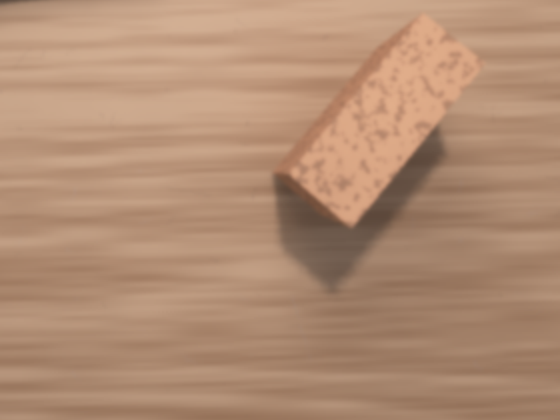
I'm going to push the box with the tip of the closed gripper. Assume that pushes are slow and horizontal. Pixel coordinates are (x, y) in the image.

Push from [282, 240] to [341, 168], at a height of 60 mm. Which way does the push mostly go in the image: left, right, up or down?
up

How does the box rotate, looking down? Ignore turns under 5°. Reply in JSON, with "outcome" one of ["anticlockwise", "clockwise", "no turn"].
{"outcome": "no turn"}
